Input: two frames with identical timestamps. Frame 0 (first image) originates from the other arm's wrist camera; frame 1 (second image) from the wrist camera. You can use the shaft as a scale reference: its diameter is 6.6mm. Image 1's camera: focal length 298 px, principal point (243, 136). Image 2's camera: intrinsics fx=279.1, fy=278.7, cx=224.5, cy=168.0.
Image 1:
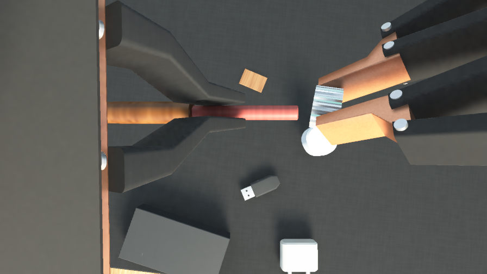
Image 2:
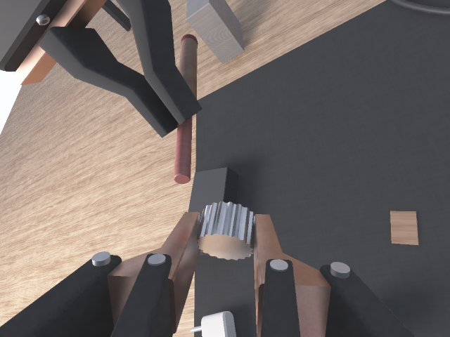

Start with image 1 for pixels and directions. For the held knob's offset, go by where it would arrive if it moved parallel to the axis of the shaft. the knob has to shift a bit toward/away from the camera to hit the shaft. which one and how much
toward, 22.3 mm

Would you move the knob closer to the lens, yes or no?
Yes

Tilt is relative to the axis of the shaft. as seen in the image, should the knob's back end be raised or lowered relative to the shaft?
it should be raised.

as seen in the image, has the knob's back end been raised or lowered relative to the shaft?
it's been lowered.

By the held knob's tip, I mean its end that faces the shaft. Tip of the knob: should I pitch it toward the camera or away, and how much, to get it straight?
Toward, 8°

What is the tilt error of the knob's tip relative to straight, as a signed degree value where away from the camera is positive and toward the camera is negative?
+8°

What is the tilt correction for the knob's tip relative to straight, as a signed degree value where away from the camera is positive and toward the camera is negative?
-8°

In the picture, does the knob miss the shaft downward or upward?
It misses upward in the picture.

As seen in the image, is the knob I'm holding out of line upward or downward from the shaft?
upward

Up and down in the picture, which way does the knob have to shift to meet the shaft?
Down
